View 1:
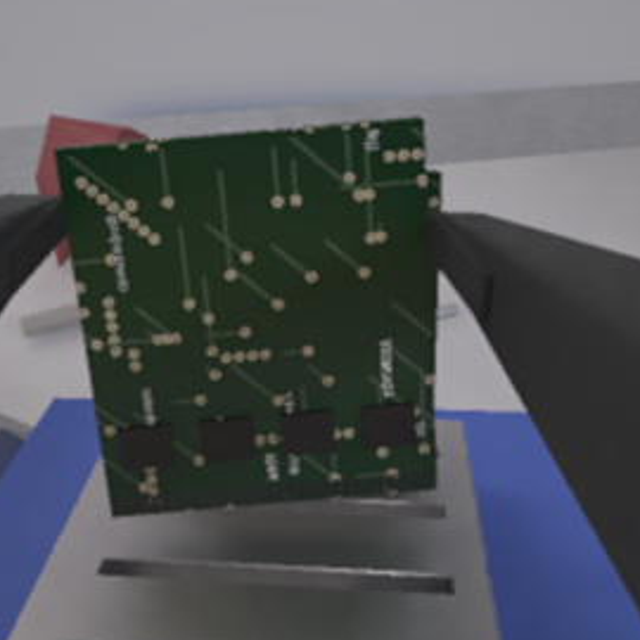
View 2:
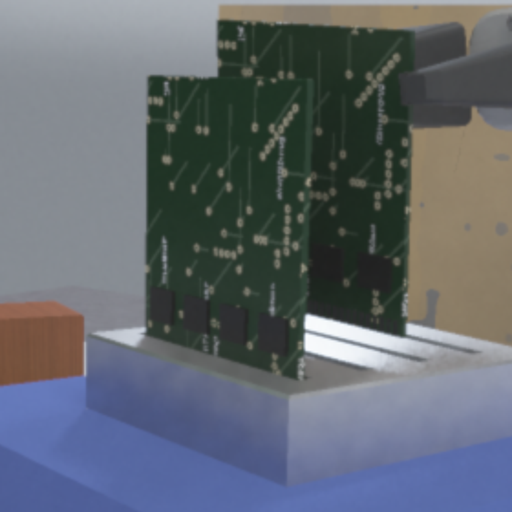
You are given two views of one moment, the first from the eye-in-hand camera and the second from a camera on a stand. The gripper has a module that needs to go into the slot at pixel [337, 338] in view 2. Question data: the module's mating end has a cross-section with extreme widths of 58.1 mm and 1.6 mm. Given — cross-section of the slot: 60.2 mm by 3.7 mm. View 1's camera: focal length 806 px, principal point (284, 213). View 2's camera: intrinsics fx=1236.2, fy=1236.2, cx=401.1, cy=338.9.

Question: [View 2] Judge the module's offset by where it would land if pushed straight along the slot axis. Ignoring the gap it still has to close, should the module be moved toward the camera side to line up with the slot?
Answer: No
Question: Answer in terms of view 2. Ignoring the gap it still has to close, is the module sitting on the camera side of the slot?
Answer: Yes
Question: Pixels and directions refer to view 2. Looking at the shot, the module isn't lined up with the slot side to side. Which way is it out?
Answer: Left
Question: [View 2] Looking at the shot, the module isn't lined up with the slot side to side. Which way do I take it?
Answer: Right
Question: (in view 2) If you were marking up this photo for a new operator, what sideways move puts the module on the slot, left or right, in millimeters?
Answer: Right, 7.2 mm
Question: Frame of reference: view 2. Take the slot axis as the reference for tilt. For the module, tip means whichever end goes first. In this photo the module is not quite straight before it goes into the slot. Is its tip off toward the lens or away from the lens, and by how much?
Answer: Away from the lens, 6°
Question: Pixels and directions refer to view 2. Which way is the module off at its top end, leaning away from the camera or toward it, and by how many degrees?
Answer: Toward the camera, 6°
